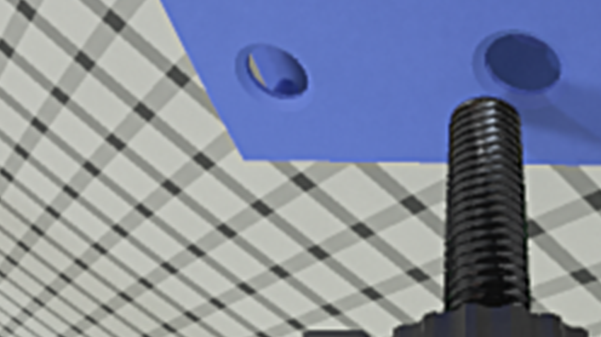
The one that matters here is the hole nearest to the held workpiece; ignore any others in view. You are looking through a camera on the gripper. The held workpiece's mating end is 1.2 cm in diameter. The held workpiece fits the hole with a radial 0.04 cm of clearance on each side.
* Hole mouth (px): x=520, y=70
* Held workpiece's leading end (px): x=485, y=121
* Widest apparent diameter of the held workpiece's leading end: 71 px
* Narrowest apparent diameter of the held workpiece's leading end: 52 px
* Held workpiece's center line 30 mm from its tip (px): x=486, y=273
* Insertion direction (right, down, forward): [0.22, -0.72, 0.66]
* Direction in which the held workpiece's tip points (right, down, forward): [-0.02, -0.74, 0.67]
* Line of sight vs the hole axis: 40.6°
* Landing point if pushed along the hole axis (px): x=495, y=91
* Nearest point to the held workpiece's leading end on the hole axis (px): x=511, y=100
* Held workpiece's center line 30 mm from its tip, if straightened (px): x=433, y=268
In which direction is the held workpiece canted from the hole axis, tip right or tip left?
Left
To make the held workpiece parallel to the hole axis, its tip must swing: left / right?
Right
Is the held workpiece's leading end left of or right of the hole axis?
Left
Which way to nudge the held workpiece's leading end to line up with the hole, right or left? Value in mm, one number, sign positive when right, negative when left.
3
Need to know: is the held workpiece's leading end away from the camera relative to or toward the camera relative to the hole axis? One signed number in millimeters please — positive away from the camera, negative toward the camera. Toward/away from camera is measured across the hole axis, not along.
6
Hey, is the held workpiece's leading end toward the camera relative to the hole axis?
No
